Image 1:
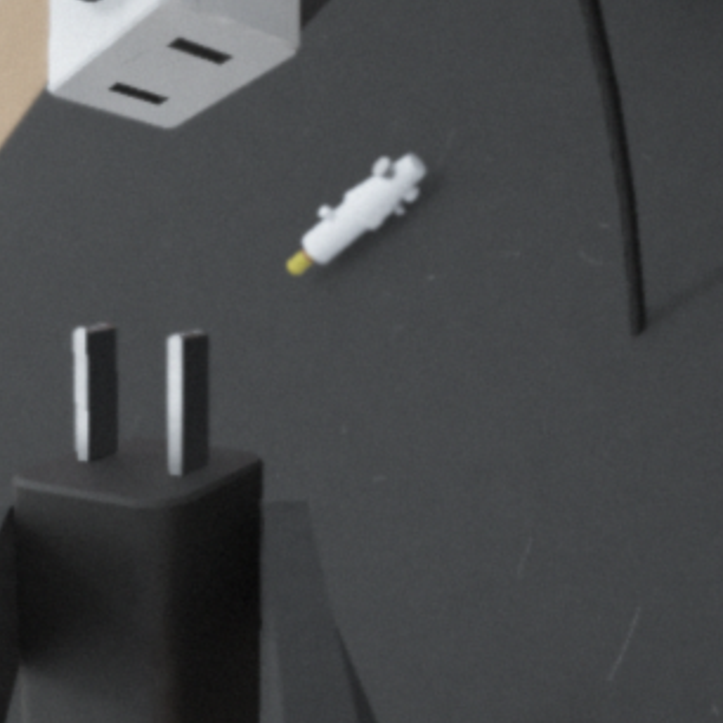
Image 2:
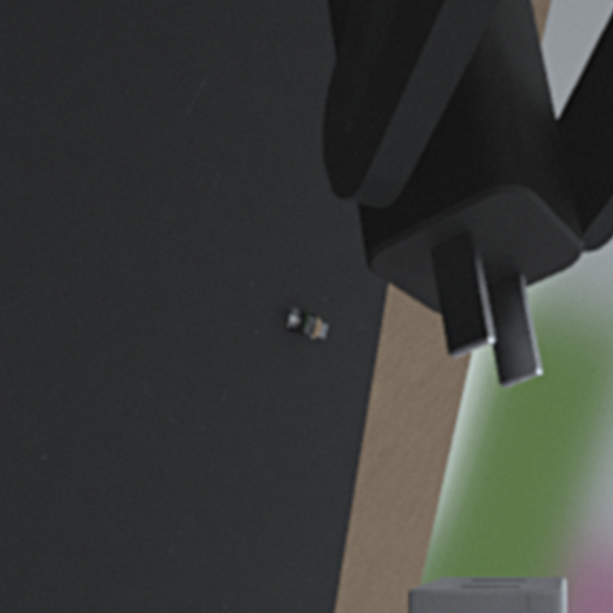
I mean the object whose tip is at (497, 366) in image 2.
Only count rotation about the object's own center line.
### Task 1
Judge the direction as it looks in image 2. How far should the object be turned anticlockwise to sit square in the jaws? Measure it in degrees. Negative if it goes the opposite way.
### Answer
29

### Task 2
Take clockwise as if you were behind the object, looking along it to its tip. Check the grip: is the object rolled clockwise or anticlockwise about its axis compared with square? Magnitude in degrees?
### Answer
29° anticlockwise

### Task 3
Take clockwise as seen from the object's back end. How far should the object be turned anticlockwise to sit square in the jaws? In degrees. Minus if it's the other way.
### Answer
-29

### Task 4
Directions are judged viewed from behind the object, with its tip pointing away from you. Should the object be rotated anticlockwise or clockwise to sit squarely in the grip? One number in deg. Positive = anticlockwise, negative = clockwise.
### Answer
-29
